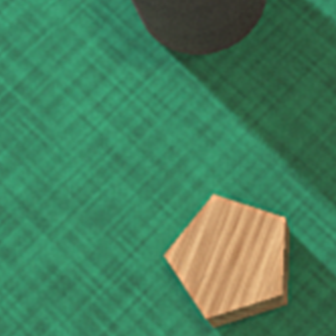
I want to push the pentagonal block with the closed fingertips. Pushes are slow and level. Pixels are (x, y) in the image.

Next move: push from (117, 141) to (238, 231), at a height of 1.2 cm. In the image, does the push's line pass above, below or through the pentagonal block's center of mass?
Above it

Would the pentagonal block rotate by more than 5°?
Yes.
